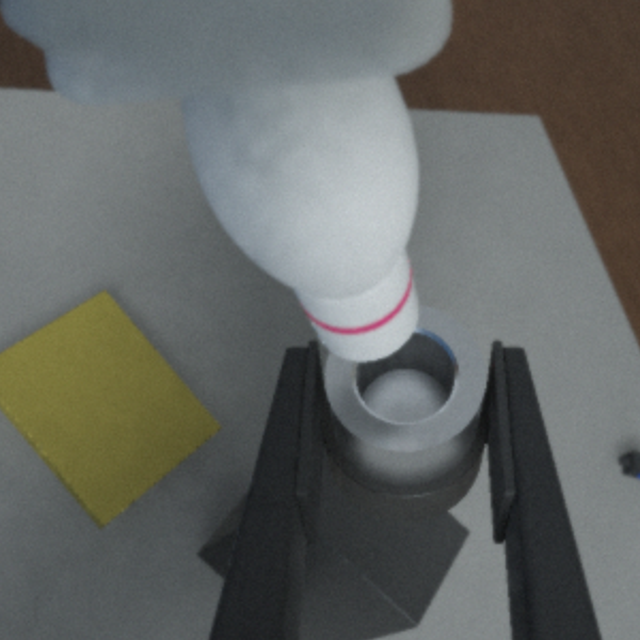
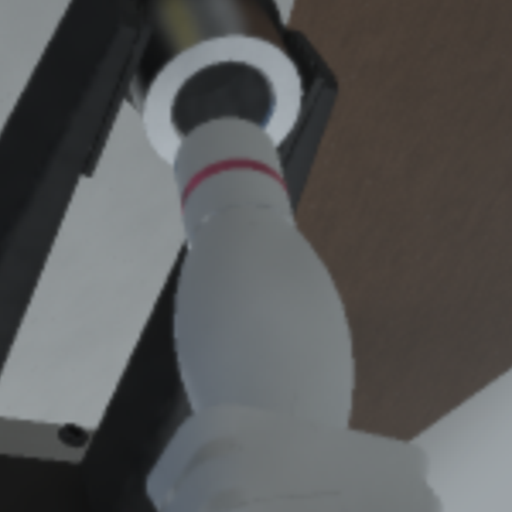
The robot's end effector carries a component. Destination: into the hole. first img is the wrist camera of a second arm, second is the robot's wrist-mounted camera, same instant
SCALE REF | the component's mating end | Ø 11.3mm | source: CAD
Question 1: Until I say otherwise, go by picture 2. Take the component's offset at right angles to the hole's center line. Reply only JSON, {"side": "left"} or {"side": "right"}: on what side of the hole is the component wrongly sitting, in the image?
{"side": "left"}

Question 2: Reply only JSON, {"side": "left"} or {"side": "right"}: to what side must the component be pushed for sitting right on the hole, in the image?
{"side": "right"}

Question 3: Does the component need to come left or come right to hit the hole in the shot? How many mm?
Right, 2.1 mm

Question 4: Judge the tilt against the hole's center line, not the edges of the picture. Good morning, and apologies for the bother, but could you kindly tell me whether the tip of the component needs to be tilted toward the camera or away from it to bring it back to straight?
Toward

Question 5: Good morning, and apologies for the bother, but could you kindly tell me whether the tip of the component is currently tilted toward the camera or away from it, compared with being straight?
Away

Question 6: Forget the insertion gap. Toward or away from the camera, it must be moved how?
Away from the camera

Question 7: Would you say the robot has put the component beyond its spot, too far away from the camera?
No

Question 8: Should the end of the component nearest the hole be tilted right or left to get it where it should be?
left
